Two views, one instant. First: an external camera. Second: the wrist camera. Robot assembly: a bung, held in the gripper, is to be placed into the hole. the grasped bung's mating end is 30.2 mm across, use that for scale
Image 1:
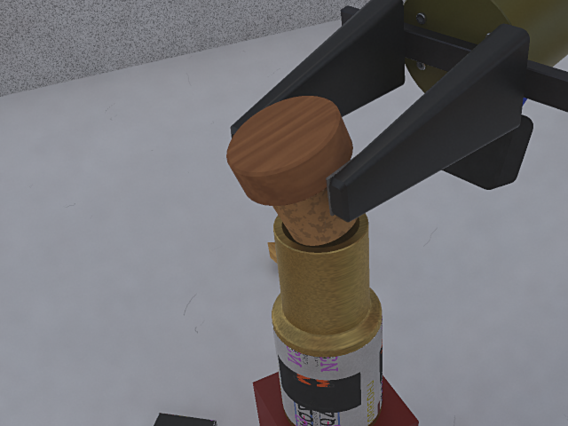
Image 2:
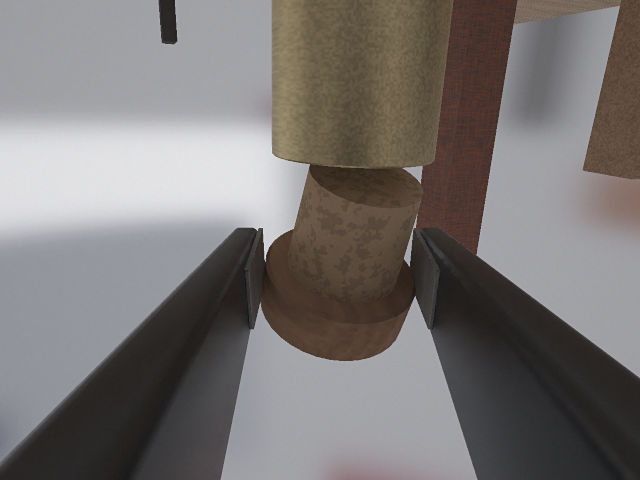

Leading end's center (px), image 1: (323, 218)
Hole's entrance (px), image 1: (320, 223)
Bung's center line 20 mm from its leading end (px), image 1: (304, 180)
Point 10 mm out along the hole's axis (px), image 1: (319, 202)
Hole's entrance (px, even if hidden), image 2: (352, 155)
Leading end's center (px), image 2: (366, 177)
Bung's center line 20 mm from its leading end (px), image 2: (348, 244)
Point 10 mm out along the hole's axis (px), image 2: (349, 198)
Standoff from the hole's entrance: 5 mm
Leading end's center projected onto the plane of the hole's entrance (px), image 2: (368, 155)
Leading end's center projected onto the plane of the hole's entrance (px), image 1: (324, 229)
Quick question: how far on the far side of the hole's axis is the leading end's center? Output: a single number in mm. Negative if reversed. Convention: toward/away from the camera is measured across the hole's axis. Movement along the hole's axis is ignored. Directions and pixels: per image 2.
2
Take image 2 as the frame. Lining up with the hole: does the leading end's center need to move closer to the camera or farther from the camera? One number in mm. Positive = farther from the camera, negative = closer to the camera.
-2
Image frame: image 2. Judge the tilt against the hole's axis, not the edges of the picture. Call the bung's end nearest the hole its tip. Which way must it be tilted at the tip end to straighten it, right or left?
left
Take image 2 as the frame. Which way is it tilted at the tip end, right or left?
right
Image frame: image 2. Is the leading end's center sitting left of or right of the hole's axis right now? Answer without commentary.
Right
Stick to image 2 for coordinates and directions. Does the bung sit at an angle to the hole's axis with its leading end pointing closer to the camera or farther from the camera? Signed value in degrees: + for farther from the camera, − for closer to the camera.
-15
